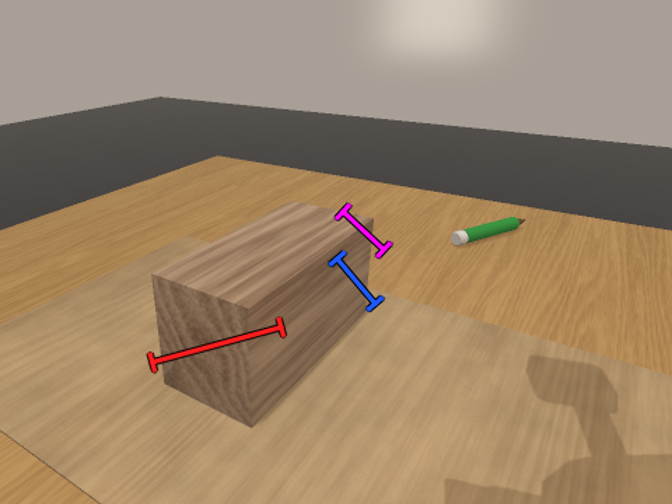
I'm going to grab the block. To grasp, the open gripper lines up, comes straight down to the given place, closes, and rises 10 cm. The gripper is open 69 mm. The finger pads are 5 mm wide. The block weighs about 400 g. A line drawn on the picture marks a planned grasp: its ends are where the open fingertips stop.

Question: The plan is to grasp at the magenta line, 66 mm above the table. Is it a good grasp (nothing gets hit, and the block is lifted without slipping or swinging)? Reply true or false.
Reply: false
